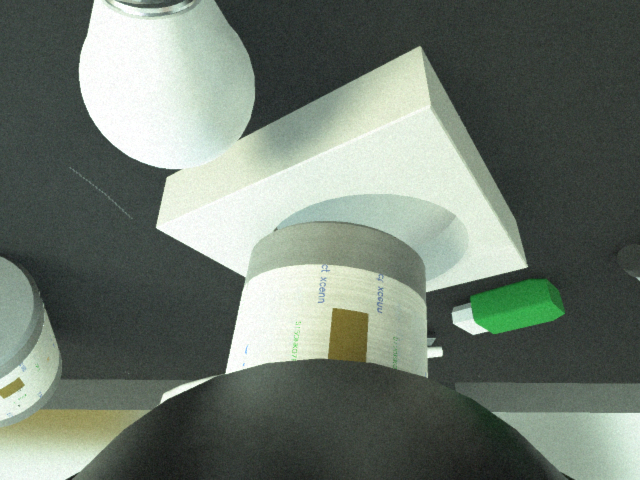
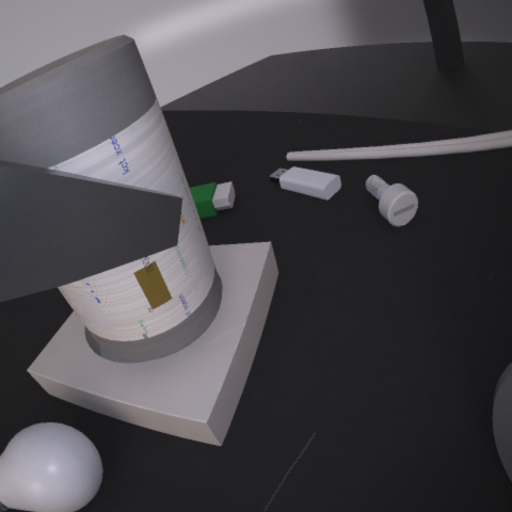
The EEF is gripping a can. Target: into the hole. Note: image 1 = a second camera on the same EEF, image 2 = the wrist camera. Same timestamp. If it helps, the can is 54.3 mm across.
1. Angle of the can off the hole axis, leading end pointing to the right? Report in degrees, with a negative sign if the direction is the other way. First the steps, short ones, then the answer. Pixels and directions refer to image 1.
Leading end at x=337, y=265
20 mm back along its center line: x=331, y=325
If it were straight, that would be at x=338, y=326
The difference has a component of 6.9 px to the left
At about 3.42 px/mm, that's 6.9 / 3.42 = 2.0 mm
Its rear end leans asin(2.0 / 20) = 6° that way, so its leading end points to the right
Final answer: 6
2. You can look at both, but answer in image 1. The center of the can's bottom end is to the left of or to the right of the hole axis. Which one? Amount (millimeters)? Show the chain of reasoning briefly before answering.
Leading end at x=337, y=265, hole at x=366, y=252
Gap along the axis ≈ 4.7 mm
Pushed straight in, it lands at x=336, y=252
Its miss has a component of 29.4 px to the left
Scale that way ≈ 3.13 px/mm
Offset = 29.4 / 3.13 = 9.4 mm
Final answer: 9.4 mm left
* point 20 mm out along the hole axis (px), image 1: x=369, y=311
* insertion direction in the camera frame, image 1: [0.00, -0.86, 0.51]
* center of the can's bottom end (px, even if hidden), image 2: x=155, y=306
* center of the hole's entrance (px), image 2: x=150, y=303
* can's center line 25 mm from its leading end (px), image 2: x=133, y=261
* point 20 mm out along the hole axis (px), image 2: x=131, y=268
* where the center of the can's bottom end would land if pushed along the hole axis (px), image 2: x=160, y=314
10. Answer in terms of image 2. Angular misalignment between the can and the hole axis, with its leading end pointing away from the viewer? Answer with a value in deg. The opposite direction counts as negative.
6
